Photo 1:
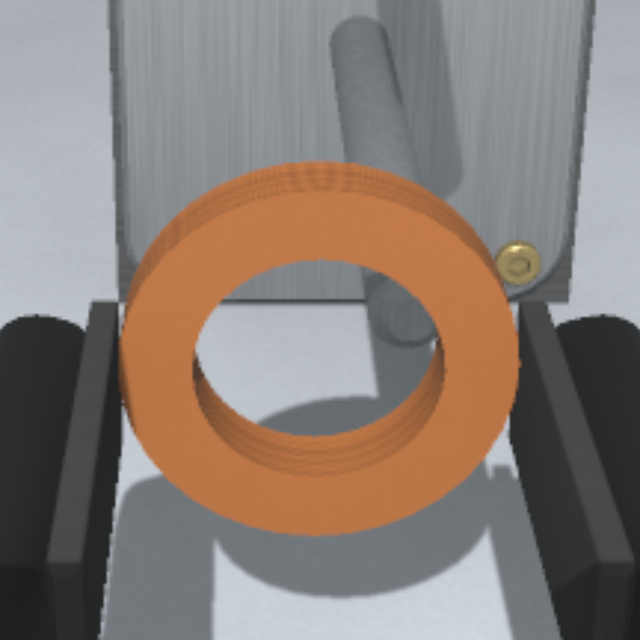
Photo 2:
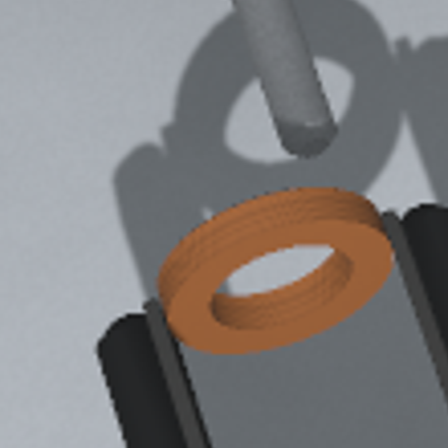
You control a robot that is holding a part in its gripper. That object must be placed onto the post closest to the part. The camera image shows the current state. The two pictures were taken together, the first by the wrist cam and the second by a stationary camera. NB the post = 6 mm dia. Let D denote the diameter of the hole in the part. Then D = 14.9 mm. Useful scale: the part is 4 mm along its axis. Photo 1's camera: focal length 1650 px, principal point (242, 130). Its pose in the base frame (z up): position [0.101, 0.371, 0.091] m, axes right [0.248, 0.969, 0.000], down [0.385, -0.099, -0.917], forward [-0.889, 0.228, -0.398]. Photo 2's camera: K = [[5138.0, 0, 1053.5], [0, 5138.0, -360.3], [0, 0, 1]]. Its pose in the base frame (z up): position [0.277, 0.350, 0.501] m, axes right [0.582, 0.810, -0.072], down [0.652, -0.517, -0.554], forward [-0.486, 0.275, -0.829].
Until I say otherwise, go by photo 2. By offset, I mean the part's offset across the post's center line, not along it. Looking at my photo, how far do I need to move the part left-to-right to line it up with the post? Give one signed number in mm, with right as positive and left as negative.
+8 mm
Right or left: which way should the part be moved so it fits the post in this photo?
right
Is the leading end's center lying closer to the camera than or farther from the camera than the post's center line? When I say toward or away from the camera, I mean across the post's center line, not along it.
closer
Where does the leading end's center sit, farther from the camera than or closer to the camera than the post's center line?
closer
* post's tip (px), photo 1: (411, 320)
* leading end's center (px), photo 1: (315, 334)
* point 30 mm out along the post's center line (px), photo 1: (464, 600)
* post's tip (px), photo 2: (313, 148)
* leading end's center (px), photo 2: (269, 253)
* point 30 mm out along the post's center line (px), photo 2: (398, 388)
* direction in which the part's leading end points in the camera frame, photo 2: [-0.37, -0.76, 0.54]
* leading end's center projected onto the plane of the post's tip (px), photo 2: (231, 141)
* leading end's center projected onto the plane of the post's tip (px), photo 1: (307, 230)
